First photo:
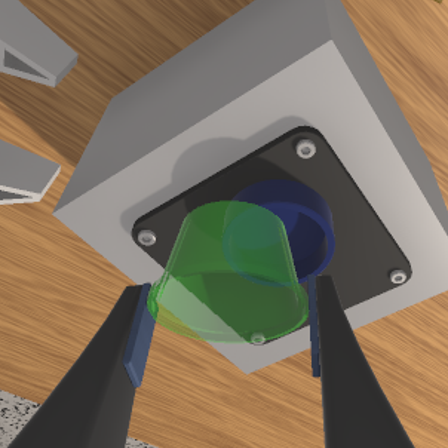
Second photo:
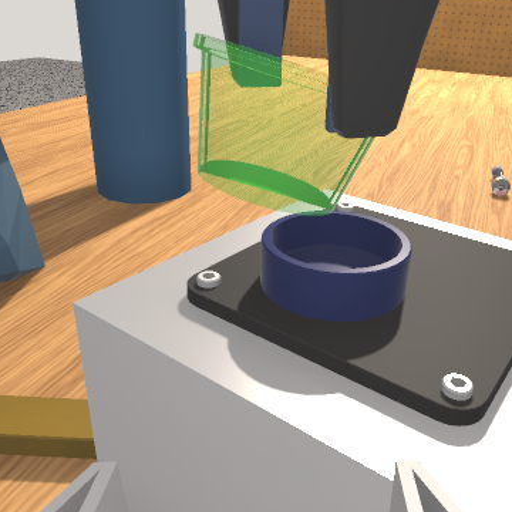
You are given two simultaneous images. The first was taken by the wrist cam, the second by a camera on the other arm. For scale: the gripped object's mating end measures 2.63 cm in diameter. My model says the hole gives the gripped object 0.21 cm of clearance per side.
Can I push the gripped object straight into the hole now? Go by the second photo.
No. Tilt the gripped object's back end 14° left and 6° toward the camera, pivoting on its leading end. Shift the gripped object 15.0 mm right and 18.3 mm away from the camera. Then slide it straight in.
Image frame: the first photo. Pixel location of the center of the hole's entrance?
[278, 247]
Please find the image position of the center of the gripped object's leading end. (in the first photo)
[234, 232]
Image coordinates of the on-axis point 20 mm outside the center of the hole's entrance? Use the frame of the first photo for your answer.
[278, 294]
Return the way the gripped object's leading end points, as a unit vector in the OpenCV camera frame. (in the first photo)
[-0.03, -0.84, 0.54]
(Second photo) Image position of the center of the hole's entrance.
[336, 237]
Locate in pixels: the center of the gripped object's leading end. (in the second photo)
[266, 187]
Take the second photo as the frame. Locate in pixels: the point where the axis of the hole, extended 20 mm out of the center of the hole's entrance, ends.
[343, 154]
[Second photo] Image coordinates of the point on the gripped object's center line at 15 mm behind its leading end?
[289, 109]
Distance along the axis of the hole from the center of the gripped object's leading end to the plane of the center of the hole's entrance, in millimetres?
17.9 mm
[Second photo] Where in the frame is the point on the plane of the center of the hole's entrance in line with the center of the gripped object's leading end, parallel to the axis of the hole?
[265, 271]
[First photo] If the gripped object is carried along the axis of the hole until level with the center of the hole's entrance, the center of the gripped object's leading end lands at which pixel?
[238, 192]
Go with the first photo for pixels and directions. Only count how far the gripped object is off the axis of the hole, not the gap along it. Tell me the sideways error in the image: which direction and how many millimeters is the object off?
Left, 12.5 mm
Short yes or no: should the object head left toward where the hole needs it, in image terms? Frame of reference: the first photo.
No
